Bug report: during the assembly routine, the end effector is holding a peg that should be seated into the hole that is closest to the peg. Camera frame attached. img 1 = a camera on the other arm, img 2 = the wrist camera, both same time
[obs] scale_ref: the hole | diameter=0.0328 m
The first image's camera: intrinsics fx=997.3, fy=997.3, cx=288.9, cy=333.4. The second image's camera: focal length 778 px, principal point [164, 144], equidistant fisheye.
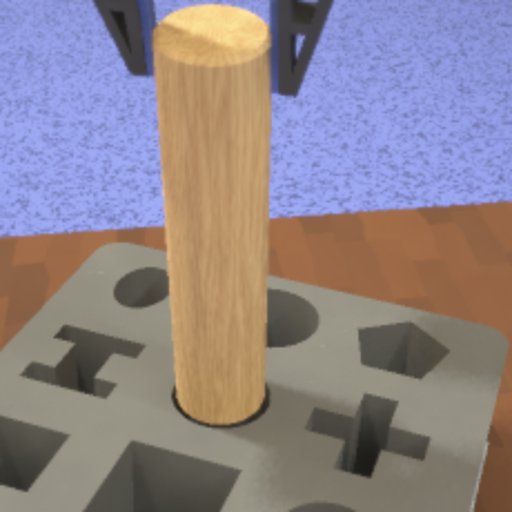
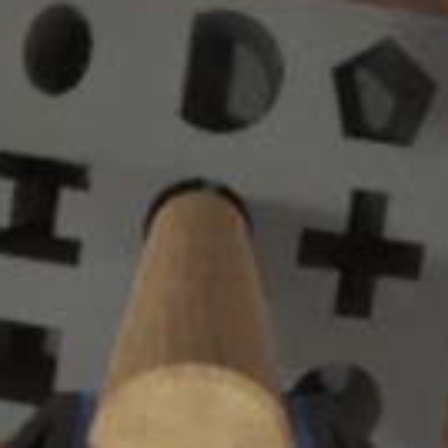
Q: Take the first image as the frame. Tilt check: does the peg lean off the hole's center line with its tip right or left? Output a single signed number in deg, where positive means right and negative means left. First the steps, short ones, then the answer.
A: Tip at [221, 393]
50 mm back along its center line: [218, 279]
If it were straight, that would be at [225, 264]
The difference has a component of 6.4 px left
At about 3.39 px/mm, that's 6.4 / 3.39 = 1.9 mm
Its back end leans asin(1.9 / 50) = 2° that way, so its tip points right
Answer: 2

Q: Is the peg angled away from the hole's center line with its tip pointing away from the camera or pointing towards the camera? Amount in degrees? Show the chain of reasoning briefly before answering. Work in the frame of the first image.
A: Tip at [221, 393]
50 mm back along its center line: [218, 279]
If it were straight, that would be at [225, 264]
The difference has a component of 13.4 px towards the camera
At about 1.83 px/mm, that's 13.4 / 1.83 = 7.3 mm
Its back end leans asin(7.3 / 50) = 8° that way, so its tip points away from the camera
Answer: 8 degrees away

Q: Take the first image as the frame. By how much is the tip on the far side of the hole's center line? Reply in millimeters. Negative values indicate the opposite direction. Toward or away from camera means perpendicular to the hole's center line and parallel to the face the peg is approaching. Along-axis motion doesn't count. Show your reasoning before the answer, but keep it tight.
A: Tip at [221, 393], hole at [221, 395]
Gap along the axis ≈ 2.1 mm
Pushed straight in, it lands at [220, 398]
Its miss has a component of 3.0 px towards the camera
Scale that way ≈ 1.95 px/mm
Offset = 3.0 / 1.95 = 1.5 mm
Answer: -1.5
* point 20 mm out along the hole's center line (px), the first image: [223, 347]
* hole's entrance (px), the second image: [198, 232]
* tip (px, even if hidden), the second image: [198, 238]
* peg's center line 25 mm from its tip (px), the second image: [197, 261]
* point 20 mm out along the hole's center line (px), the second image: [198, 239]
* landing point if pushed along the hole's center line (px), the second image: [198, 237]

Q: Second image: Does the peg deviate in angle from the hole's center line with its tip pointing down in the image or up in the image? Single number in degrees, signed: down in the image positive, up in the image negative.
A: -9

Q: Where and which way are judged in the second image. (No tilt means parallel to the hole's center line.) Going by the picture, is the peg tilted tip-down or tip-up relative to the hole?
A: tip-up

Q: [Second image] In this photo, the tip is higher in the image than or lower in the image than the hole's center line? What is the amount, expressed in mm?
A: 1.5 mm lower
